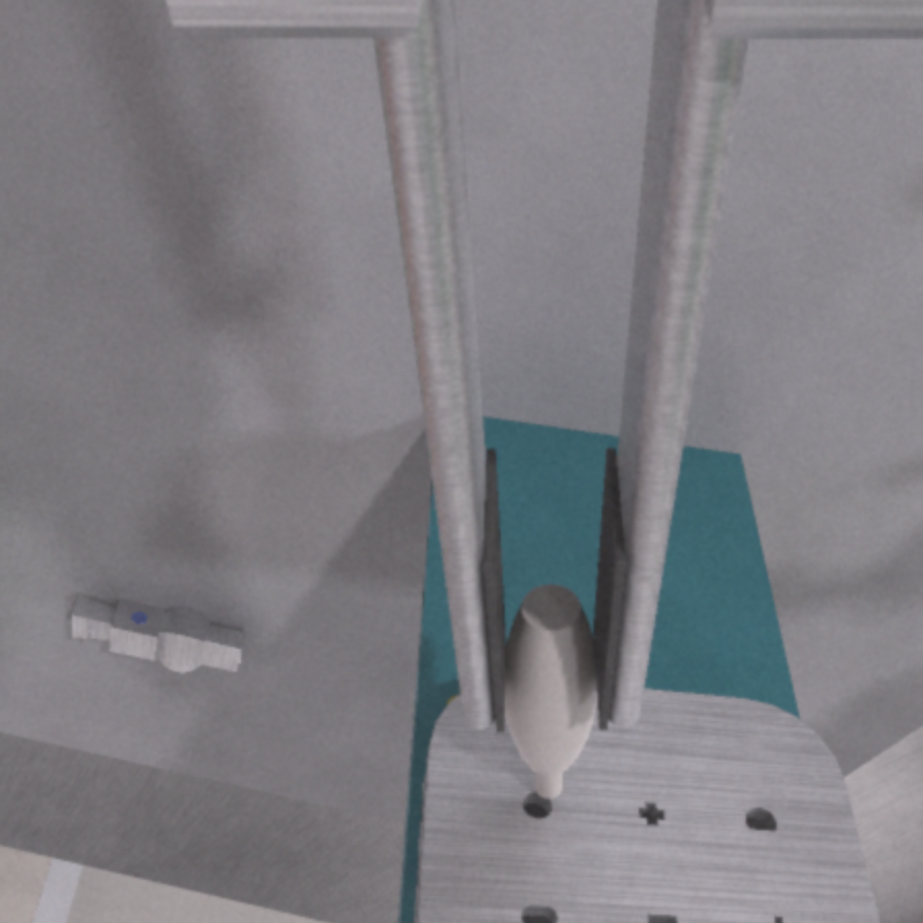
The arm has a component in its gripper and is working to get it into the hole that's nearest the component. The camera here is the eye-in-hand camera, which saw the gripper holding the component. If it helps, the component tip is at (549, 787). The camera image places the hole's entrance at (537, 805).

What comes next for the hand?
Swing the component's rear end 9.2° right and 6.0° away from the camera, pivoting on its leading end. Move the component 0.8 mm left and 3.1 mm towards the camera. Then push it straight in.
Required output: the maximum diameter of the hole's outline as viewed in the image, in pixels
30
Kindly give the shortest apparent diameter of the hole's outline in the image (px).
26
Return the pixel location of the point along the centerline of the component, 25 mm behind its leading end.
(549, 712)
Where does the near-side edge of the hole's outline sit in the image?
(533, 817)
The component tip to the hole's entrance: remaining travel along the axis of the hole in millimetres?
2.1 mm
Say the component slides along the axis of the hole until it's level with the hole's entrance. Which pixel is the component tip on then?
(546, 793)
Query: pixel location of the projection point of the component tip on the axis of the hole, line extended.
(539, 799)
